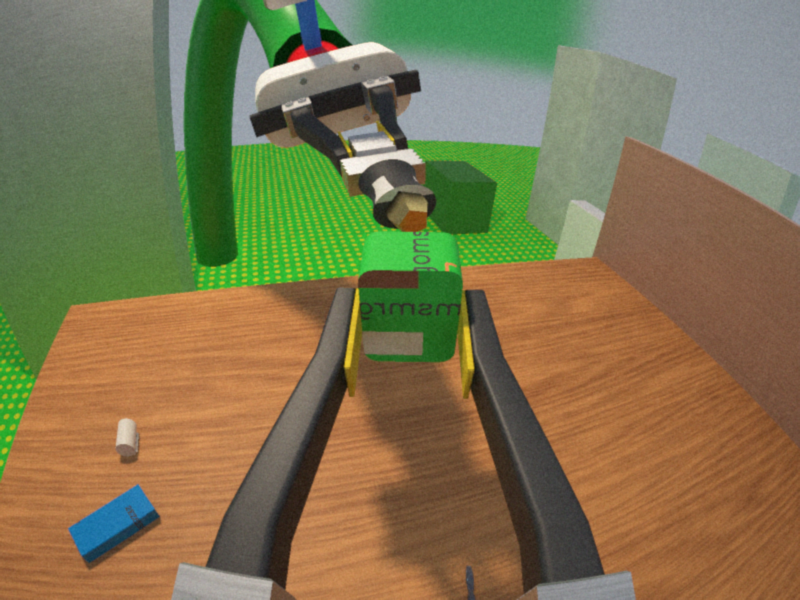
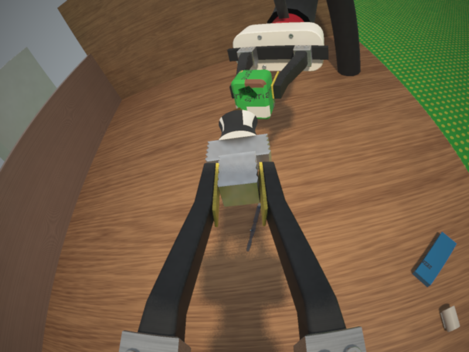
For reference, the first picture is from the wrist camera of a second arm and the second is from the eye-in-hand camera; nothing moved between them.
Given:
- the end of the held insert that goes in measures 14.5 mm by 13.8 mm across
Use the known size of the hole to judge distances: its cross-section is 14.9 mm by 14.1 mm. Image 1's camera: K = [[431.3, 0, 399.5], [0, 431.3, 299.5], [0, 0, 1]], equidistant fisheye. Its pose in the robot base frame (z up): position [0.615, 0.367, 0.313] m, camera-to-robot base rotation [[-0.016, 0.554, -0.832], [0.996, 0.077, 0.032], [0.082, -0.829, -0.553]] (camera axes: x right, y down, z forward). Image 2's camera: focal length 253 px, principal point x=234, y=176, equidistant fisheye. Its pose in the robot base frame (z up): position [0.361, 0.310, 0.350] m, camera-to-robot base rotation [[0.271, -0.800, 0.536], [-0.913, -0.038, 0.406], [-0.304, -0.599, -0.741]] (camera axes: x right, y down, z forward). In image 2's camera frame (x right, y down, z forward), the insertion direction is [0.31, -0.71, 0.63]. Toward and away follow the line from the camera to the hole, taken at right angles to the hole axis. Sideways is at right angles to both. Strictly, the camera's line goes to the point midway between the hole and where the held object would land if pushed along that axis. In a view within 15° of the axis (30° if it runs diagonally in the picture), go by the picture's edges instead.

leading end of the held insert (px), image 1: x=414, y=222
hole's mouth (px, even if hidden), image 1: x=415, y=260
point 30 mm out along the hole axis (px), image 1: x=415, y=210
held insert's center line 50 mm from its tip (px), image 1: x=377, y=163
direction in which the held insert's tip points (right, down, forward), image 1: [0.30, 0.65, -0.70]
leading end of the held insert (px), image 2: x=237, y=114
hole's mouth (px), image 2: x=247, y=94
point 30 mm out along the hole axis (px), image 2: x=234, y=117
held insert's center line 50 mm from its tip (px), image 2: x=239, y=164
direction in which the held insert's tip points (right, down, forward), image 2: [0.00, -0.68, 0.73]
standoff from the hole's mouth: 24.4 mm
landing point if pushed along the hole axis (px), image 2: x=248, y=96
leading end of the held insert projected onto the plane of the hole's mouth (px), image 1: x=414, y=264
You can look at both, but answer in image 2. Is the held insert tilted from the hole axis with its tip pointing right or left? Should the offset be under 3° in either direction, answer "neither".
left
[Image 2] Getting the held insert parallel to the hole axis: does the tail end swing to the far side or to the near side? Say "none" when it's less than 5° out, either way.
far side
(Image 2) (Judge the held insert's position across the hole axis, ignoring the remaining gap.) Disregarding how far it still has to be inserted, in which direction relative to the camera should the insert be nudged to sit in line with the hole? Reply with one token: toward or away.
toward
